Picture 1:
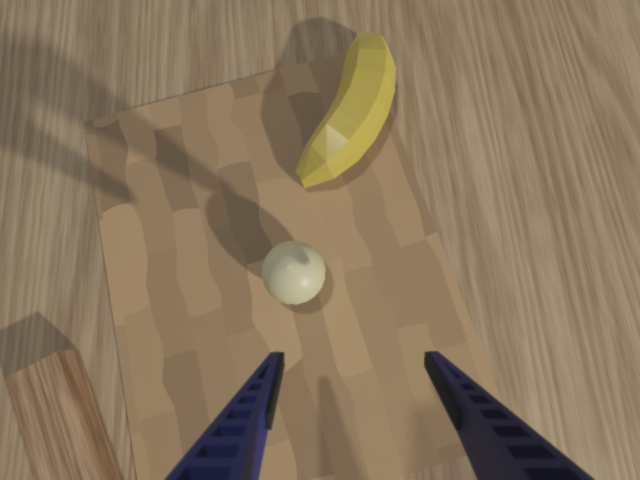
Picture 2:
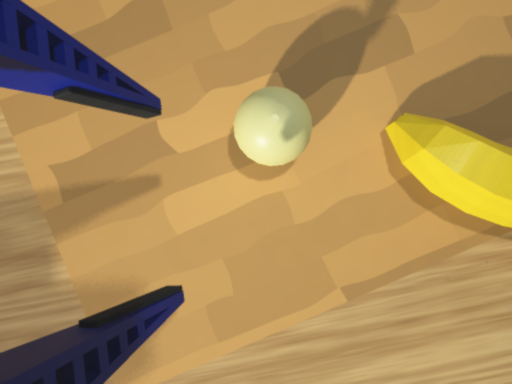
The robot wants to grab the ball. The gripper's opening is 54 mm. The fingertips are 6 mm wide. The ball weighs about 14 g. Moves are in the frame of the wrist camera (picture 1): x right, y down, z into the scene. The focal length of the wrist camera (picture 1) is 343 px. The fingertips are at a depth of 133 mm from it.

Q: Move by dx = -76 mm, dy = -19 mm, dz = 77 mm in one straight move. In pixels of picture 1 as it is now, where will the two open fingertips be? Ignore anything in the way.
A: (174, 284) and (261, 283)

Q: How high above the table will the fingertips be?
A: -2 mm

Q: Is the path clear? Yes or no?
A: No

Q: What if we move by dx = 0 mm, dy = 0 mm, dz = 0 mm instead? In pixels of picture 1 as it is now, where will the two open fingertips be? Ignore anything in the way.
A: (284, 359) and (423, 359)

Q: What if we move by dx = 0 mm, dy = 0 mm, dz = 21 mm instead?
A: (289, 342) and (409, 342)

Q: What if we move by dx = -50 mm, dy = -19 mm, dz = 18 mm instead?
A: (175, 301) and (296, 300)

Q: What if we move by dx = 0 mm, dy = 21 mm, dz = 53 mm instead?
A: (294, 364) and (394, 363)

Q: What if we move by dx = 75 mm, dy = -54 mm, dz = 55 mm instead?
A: (431, 226) and (530, 225)

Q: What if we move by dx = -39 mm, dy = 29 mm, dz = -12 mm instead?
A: (171, 453) and (323, 453)
